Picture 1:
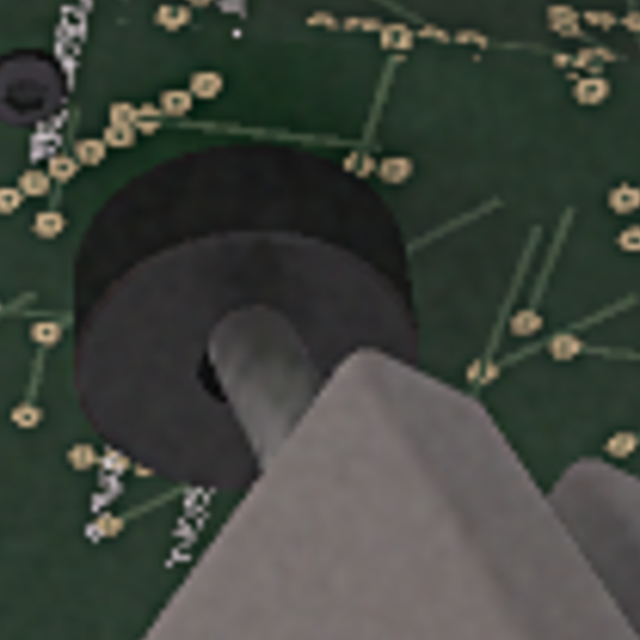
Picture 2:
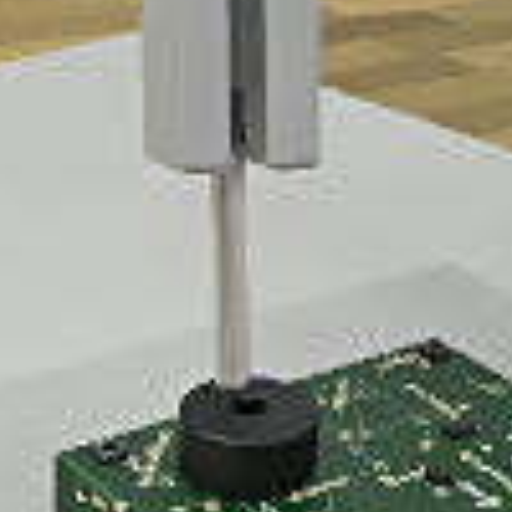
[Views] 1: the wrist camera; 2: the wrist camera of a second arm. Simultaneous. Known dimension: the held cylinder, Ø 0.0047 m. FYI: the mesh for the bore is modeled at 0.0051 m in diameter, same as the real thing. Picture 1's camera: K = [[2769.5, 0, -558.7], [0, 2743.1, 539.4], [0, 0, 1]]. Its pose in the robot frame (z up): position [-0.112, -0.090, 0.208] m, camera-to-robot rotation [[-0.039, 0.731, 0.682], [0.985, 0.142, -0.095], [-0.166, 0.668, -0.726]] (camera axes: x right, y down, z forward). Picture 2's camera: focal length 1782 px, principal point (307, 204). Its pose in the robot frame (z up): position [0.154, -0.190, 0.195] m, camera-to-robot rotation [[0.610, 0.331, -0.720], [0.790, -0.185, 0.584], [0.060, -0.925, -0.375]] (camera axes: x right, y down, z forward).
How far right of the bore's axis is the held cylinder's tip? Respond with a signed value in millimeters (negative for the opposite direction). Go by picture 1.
+0.5
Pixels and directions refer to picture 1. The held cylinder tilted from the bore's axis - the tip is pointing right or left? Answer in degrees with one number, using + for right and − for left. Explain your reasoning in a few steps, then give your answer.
Tip at (251, 344)
10 mm back along its center line: (292, 422)
If it were straight, that would be at (260, 460)
The difference has a component of 34.6 px right
At about 19.97 px/mm, that's 34.6 / 19.97 = 1.7 mm
Its tail end leans asin(1.7 / 10) = 10° that way, so its tip points left
Answer: -10
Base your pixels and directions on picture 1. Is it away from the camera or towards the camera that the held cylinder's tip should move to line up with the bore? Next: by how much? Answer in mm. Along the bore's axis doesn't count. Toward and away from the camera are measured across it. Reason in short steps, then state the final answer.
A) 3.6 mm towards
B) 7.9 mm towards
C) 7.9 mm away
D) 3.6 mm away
Picture 1: tip at (251, 344), bore at (244, 370)
Picture 2: tip at (231, 382), bore at (249, 407)
Let g be the gap along the axis, d the offset away from picture 1's camera, and s the offset to the right in picture 1
s ≈ 0.5 mm
In picture 1 it looks -1.4 mm out along the axis: 0.62 g + 0.78 d = -1.4
In picture 2 it looks 3.2 mm out along the axis: 0.88 g - 0.28 d + 0.39 s = 3.2
Solving: g = 2.3 mm, d = -3.6 mm
Answer: D
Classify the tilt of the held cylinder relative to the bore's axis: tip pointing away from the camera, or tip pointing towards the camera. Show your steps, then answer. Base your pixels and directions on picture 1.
Tip at (251, 344)
10 mm back along its center line: (292, 422)
If it were straight, that would be at (260, 460)
The difference has a component of 31.1 px towards the camera
At about 14.48 px/mm, that's 31.1 / 14.48 = 2.1 mm
Its tail end leans asin(2.1 / 10) = 12° that way, so its tip points away from the camera
Answer: away
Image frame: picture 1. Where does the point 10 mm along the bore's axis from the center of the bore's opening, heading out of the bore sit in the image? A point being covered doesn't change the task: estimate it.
(252, 484)
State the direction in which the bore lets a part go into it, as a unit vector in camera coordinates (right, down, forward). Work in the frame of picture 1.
[0.17, -0.67, 0.73]
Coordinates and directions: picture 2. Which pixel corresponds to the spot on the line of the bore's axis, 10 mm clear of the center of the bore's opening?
(253, 340)
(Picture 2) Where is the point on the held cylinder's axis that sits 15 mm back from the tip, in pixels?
(229, 272)
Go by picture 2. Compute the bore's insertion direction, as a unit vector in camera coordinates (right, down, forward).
[-0.06, 0.93, 0.37]
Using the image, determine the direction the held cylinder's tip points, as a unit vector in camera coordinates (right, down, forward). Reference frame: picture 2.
[0.01, 0.99, 0.12]
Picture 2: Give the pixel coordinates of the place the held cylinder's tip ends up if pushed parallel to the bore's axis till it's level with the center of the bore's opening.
(230, 397)
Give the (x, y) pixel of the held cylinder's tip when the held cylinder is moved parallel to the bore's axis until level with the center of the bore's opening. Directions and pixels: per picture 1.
(250, 320)
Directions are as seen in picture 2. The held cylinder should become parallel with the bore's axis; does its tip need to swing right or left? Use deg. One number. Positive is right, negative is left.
-4
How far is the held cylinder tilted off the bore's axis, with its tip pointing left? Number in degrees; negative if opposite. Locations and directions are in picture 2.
-4
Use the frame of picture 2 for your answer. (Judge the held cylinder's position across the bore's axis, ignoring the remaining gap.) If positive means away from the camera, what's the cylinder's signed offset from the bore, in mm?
+2.5 mm
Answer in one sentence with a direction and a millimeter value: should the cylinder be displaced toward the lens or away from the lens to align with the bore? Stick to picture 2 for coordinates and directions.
It should be displaced 2.5 mm toward the lens.
